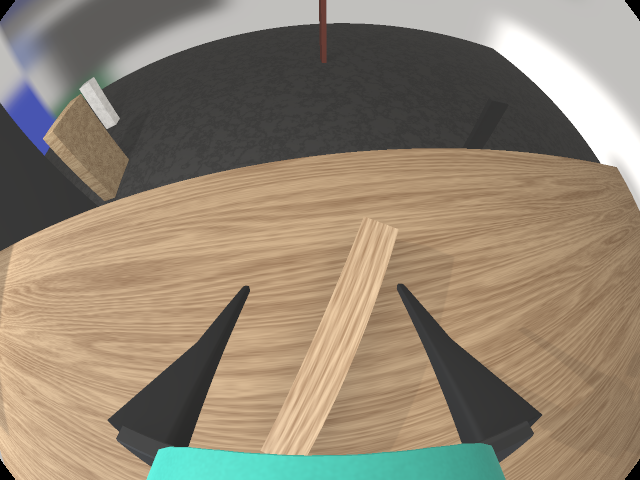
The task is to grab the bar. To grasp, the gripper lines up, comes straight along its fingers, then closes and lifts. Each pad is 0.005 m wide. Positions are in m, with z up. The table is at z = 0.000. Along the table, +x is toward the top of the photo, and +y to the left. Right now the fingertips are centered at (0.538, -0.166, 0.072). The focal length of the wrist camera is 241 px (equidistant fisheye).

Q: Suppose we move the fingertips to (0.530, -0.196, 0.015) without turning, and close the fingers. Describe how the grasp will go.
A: It's held firmly, and lifts cleanly.

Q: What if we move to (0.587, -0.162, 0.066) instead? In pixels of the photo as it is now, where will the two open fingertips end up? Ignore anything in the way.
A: (255, 218) and (380, 216)

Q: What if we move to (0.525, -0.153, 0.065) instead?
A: (231, 312) and (374, 312)

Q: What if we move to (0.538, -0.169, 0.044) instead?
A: (264, 298) and (388, 296)

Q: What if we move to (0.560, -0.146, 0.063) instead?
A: (227, 257) and (357, 256)
